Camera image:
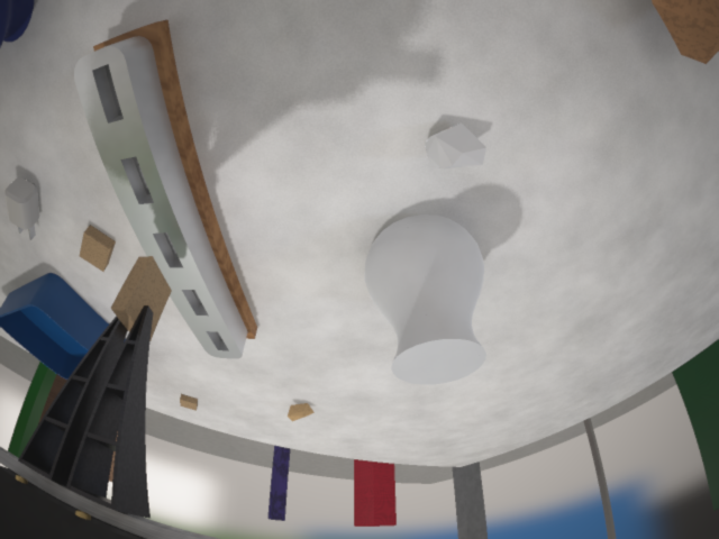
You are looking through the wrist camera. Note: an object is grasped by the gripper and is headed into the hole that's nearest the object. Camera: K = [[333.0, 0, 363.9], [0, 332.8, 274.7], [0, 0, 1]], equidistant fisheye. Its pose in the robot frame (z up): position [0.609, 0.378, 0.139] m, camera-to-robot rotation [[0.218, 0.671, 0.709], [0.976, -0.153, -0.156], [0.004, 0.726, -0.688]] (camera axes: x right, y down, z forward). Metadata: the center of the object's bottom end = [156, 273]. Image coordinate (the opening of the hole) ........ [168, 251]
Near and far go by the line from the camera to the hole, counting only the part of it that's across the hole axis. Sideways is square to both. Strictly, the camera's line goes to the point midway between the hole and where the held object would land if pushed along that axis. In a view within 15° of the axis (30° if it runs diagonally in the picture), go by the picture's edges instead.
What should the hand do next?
It's lined up and straight, so slide it straight in.

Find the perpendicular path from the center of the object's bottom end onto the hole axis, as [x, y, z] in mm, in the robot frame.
[0.2, 0.0, 0.0]

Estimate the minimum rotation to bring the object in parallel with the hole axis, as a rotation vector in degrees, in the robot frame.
[0, 0, 0]

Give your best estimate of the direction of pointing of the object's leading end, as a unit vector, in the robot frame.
[0.00, 0.00, -1.00]
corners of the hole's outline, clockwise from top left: [152, 233], [167, 232], [183, 267], [169, 268]
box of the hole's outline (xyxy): [152, 232, 183, 268]
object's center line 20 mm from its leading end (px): [139, 307]
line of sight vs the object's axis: 56°
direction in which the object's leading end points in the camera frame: [0.00, -0.73, 0.69]
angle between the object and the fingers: 0°
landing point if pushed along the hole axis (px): [168, 251]
